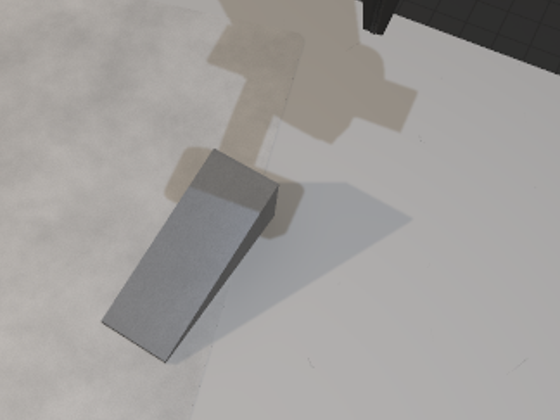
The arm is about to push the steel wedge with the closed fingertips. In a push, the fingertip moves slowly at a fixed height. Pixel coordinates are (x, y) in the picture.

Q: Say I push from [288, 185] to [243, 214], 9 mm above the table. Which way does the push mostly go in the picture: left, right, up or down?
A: left

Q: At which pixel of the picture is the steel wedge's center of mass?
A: [206, 237]

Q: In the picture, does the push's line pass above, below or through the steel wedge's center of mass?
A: Through it

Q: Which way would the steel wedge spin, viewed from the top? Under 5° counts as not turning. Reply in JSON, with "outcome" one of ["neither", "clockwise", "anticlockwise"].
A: {"outcome": "neither"}
